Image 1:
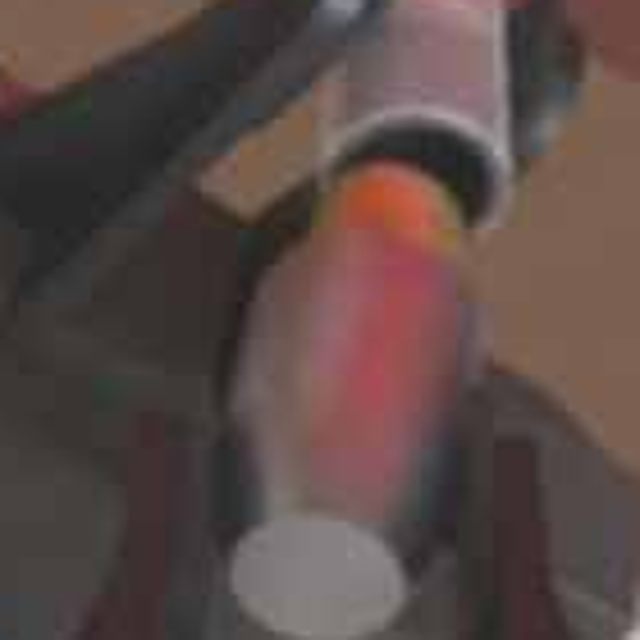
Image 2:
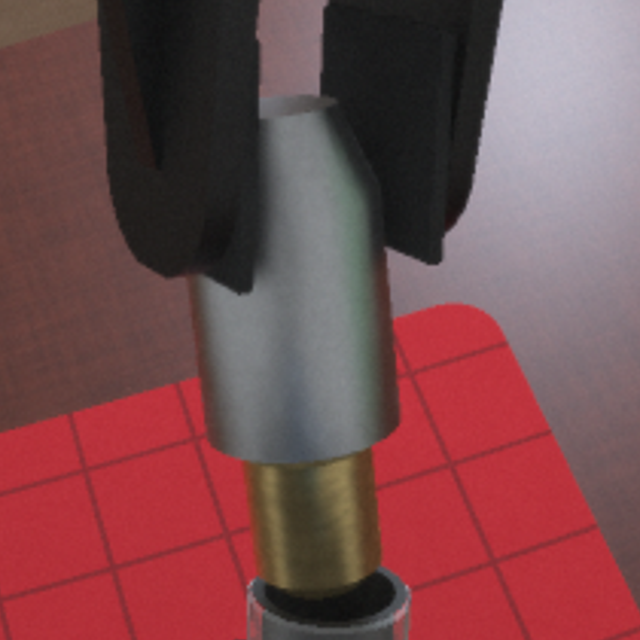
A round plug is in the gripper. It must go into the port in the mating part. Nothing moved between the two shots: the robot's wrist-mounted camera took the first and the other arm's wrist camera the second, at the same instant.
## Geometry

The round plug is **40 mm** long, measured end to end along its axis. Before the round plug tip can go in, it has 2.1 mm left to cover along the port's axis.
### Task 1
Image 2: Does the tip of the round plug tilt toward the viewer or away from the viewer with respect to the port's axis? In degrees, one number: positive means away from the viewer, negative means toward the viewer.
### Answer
-1
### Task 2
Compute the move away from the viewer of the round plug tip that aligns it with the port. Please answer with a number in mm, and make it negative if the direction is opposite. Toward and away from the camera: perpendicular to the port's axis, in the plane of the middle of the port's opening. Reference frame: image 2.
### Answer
1.9
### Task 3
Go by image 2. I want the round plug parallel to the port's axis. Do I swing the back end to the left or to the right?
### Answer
Right
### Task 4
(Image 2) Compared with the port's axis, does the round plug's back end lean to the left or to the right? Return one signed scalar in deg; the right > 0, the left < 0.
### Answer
-8
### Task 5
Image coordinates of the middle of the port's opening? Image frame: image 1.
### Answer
[415, 186]
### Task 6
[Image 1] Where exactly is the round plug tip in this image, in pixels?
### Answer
[391, 215]
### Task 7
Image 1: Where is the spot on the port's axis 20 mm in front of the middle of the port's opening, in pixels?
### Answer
[413, 369]
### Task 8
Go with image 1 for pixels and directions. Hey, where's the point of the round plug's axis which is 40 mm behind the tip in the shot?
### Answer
[317, 577]
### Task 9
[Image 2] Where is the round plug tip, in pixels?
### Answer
[321, 578]
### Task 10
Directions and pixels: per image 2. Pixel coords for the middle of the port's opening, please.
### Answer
[329, 590]
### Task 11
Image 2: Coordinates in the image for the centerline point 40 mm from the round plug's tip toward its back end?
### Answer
[270, 110]
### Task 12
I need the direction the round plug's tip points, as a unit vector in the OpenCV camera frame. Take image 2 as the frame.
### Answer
[0.09, 0.98, 0.17]
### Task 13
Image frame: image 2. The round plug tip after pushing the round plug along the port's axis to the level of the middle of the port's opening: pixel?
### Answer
[320, 599]
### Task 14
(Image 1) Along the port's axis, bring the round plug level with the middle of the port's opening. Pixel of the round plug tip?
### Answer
[391, 197]
